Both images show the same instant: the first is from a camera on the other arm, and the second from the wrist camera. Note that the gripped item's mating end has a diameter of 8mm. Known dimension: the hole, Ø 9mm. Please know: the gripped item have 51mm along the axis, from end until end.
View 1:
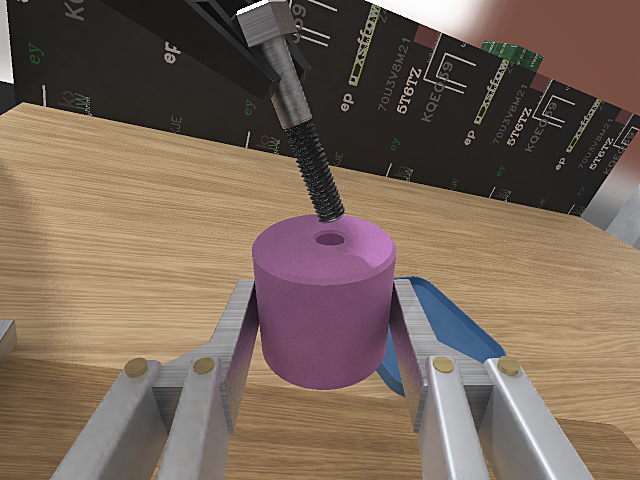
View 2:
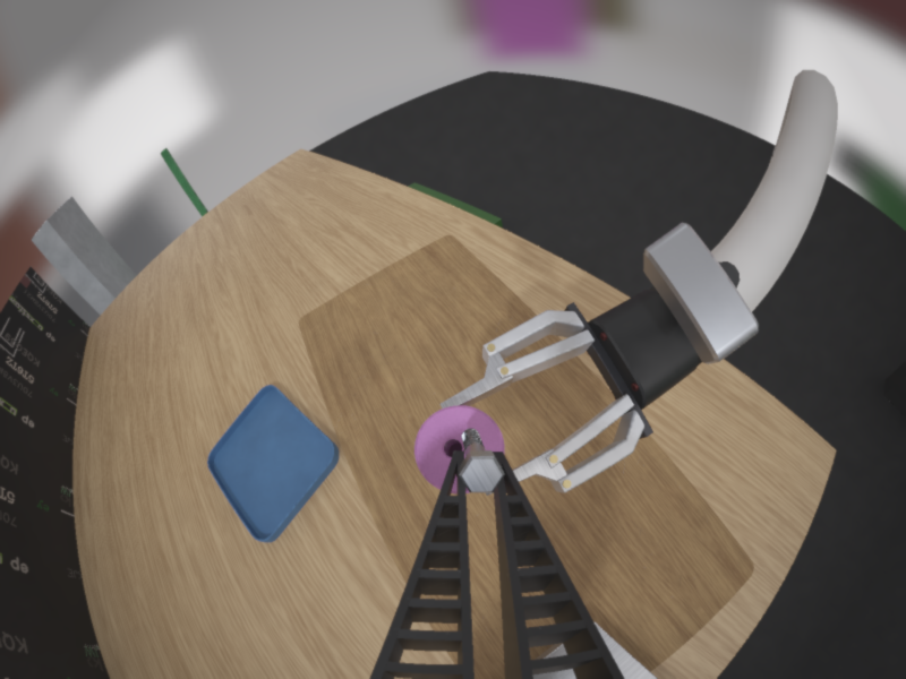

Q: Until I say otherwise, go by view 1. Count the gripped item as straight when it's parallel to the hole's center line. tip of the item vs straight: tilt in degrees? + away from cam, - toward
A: -4°

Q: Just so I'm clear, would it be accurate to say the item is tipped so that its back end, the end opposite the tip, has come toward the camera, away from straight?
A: No

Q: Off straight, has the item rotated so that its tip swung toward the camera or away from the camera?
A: Toward the camera

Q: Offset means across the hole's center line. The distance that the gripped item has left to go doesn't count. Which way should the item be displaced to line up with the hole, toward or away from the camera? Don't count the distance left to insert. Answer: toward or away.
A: away

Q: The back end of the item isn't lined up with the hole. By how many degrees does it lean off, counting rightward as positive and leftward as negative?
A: -20°

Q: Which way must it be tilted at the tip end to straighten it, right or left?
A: left

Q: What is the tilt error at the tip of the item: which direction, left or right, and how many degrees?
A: Right, 20°
